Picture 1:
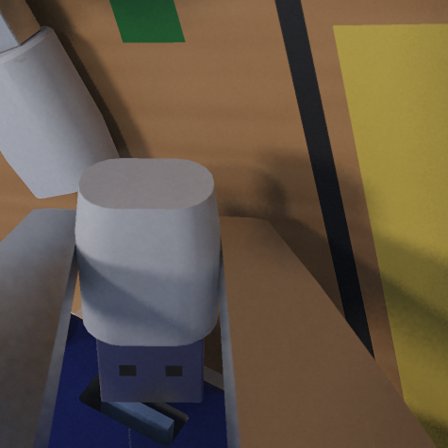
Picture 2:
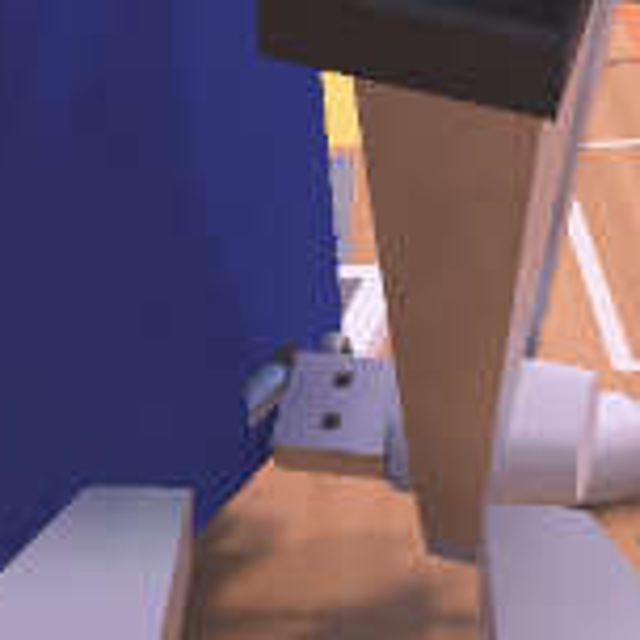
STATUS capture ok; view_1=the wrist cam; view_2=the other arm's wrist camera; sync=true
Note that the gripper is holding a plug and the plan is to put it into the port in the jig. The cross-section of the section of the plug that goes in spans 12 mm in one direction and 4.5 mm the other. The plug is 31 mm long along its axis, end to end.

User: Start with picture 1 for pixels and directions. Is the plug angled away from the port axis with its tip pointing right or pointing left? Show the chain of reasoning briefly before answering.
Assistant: Tip at (152, 388)
30 mm back along its center line: (146, 188)
If it were straight, that would be at (162, 206)
The difference has a component of 16.7 px left
At about 10.15 px/mm, that's 16.7 / 10.15 = 1.6 mm
Its rear end leans asin(1.6 / 30) = 3° that way, so its tip points right
Final answer: Right

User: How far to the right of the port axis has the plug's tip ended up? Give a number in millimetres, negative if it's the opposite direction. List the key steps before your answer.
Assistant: Tip at (152, 388), port at (133, 407)
Gap along the axis ≈ 1.7 mm
Pushed straight in, it lands at (152, 397)
Its miss has a component of 18.4 px right
Scale that way ≈ 8.36 px/mm
Offset = 18.4 / 8.36 = 2.2 mm
Final answer: 2.2

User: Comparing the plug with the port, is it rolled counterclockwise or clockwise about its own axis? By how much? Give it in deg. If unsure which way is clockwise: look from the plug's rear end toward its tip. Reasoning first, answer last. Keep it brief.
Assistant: Across its tip, its midline runs from (102, 388) to (202, 389)
Matched to the port, that would run from (110, 369) to (196, 408)
So it's rolled about 29° counterclockwise
Final answer: 29 deg counterclockwise

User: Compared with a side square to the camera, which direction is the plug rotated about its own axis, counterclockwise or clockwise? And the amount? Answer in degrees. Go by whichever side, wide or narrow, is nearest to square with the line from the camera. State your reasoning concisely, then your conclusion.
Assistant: Across its tip, its midline runs from (102, 388) to (202, 389)
Square to the camera, that would run from (102, 390) to (202, 386)
So it's rolled about 3° clockwise
Final answer: 3 deg clockwise

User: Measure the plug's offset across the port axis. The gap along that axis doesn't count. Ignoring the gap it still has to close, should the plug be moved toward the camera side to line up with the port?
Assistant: Yes

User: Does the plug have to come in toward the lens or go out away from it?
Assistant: in

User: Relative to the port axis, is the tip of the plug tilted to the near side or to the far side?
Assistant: Near side

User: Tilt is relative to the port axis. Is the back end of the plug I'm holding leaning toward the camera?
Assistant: No.

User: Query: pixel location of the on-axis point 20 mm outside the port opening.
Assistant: (136, 296)

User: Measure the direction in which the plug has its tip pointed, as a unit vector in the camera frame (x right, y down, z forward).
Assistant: [0.00, 0.79, 0.61]

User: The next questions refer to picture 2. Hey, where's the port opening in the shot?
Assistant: (273, 381)

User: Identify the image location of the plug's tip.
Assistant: (286, 409)

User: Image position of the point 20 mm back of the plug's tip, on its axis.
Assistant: (480, 426)

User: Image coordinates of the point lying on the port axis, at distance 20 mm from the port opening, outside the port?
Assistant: (461, 395)

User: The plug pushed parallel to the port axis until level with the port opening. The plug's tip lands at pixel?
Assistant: (271, 408)
